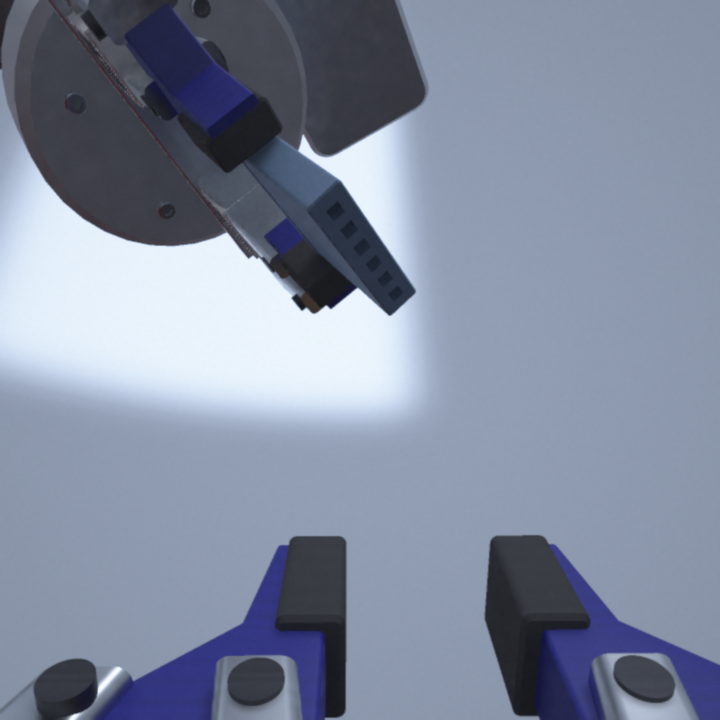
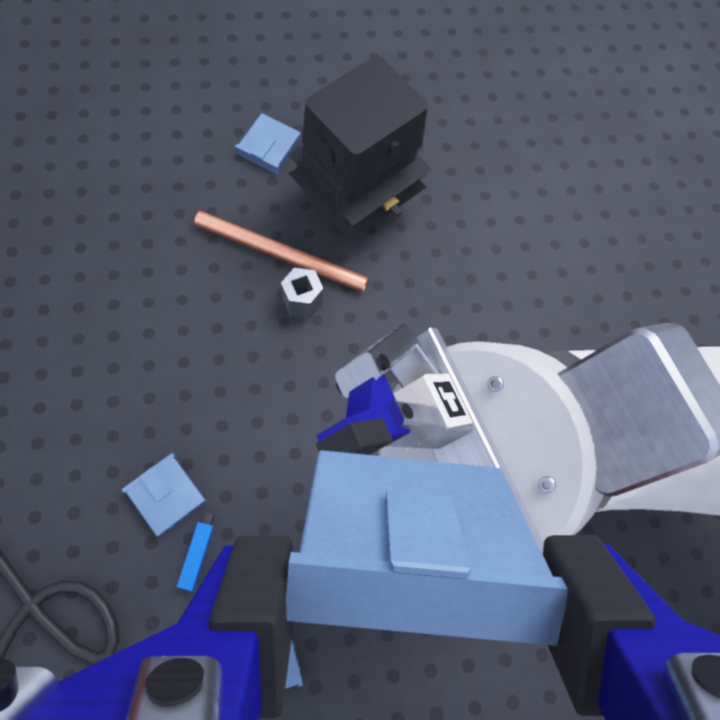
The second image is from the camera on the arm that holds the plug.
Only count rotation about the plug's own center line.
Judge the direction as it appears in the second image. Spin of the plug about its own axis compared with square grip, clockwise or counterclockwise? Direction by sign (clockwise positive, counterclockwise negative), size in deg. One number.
5.3

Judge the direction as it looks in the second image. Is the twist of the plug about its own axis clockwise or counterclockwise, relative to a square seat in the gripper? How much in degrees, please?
Clockwise, 5.3°
